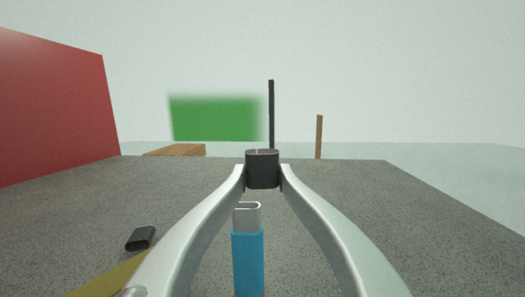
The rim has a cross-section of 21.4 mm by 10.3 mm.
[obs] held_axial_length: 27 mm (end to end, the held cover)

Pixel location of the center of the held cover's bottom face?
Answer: (262, 185)
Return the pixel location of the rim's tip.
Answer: (245, 205)
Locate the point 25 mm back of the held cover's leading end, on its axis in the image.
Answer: (262, 153)
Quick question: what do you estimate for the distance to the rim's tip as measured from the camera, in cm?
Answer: 14.2 cm
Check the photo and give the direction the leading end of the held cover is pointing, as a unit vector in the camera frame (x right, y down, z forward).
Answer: [0.02, 0.97, 0.26]
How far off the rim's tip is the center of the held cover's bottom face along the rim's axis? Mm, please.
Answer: 13 mm
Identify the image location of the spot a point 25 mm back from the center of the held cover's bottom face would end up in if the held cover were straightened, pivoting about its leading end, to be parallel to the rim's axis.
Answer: (261, 153)
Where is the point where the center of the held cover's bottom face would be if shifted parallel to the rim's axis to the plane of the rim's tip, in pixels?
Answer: (262, 200)
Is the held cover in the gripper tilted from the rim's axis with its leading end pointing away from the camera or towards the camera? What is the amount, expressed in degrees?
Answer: Away, 2 degrees
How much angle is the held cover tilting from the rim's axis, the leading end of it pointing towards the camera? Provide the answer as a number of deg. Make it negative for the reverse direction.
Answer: -2
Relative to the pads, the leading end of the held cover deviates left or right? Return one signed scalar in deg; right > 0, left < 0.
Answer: 0
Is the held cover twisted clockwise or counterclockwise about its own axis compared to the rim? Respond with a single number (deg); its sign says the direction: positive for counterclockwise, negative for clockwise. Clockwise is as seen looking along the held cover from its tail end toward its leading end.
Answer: 4
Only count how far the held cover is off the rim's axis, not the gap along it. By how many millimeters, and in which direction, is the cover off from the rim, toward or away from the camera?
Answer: 6 mm away from the camera
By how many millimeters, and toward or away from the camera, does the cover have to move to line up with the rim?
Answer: 6 mm toward the camera.
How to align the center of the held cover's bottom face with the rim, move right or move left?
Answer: Left
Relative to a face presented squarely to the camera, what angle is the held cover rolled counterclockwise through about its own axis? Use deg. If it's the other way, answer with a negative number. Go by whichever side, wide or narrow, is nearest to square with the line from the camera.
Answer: 2
